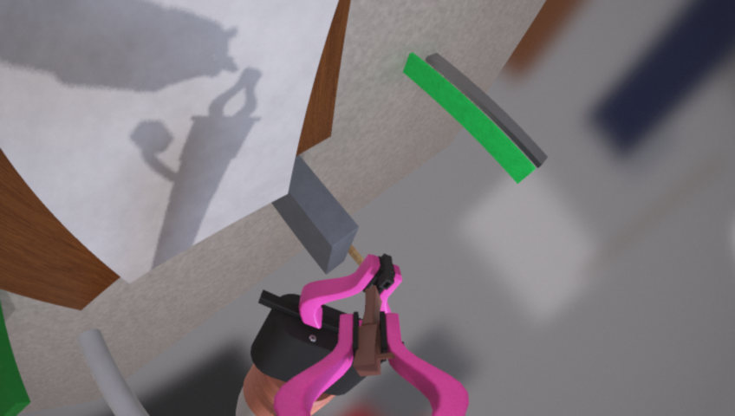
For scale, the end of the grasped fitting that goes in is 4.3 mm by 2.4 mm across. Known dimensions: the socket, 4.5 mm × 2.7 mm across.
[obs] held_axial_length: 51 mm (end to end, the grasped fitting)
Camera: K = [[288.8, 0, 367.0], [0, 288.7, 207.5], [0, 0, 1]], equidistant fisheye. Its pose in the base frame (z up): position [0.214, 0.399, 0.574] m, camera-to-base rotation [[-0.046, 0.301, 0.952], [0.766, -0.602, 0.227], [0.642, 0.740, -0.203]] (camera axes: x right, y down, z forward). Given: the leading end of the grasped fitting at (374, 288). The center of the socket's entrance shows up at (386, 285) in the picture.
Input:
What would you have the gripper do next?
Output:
Tilt the grasped fitting's tail end 4 degrees right and 3 degrees away from the camera, pivoting on its tip. Twist it 50 degrees clockwise, as seen from its tail end. Shift the grasped fitting 7 mm right and 5 mm away from the camera. Then slide it straight in.
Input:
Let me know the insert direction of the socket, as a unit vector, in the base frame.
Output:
[0.66, 0.50, -0.56]
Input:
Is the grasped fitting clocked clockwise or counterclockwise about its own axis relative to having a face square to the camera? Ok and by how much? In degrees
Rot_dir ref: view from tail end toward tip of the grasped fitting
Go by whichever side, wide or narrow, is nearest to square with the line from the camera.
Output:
Can't tell exactly from this view: probably between 18 degrees clockwise and 28 degrees counterclockwise. I'd look again from closer, or from another side.
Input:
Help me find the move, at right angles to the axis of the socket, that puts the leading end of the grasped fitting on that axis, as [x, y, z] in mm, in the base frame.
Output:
[2.8, 3.8, 6.7]
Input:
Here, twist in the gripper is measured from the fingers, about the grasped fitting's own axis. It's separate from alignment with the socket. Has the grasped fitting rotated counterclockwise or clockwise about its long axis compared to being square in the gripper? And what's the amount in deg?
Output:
Unclear from this view: probably between 22 degrees clockwise and 23 degrees counterclockwise. A closer look or another angle would help.
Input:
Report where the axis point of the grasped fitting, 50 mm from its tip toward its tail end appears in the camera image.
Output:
(367, 368)
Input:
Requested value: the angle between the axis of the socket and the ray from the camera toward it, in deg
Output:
47 degrees
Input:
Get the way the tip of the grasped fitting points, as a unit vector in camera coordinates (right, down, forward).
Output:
[0.08, -0.48, 0.87]
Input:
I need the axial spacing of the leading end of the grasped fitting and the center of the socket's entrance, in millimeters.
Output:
6 mm
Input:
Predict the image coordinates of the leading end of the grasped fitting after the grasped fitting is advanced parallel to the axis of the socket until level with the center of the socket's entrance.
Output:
(374, 280)
